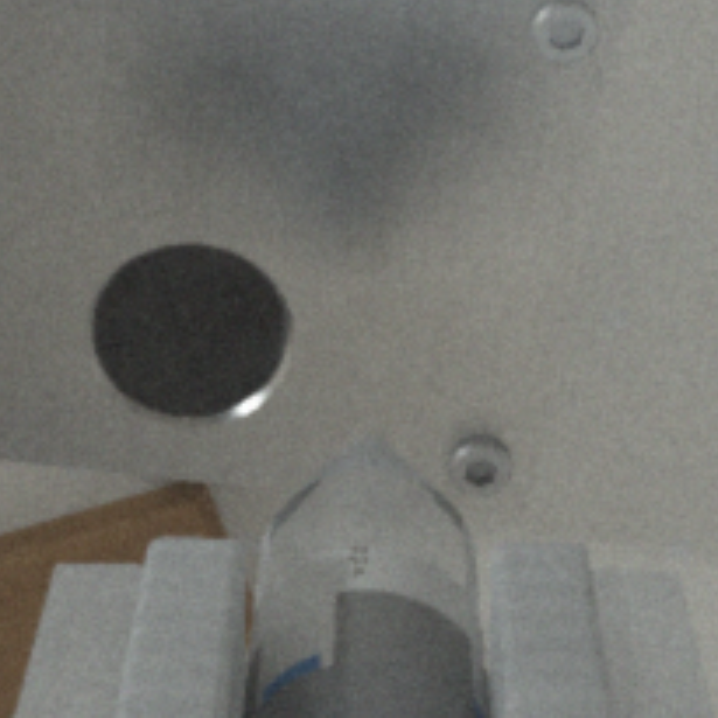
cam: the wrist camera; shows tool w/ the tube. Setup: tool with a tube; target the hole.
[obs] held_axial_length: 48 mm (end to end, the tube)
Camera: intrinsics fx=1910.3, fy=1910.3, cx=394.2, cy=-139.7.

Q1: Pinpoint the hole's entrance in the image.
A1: (189, 336)
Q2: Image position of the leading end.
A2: (369, 456)
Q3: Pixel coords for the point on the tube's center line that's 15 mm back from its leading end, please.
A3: (368, 569)
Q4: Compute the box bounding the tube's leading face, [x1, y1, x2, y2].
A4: [344, 434, 394, 478]
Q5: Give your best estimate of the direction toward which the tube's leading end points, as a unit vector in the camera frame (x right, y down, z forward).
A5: [-0.01, -0.26, 0.97]
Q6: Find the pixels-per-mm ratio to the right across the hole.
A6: 11.1
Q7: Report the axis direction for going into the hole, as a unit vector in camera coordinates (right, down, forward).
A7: [-0.04, -0.30, 0.95]
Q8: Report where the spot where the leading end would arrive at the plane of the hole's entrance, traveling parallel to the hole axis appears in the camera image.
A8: (364, 334)
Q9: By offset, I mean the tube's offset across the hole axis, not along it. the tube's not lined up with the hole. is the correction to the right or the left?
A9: to the left
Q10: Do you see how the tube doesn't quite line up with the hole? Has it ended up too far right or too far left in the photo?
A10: It's ended up too far right.
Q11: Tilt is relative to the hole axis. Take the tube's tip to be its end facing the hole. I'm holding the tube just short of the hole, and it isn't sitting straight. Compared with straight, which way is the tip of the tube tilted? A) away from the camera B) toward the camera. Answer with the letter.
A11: A
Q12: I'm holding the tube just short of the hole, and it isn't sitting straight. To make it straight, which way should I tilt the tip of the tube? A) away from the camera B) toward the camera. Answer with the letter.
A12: B
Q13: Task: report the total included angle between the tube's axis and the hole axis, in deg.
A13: 3
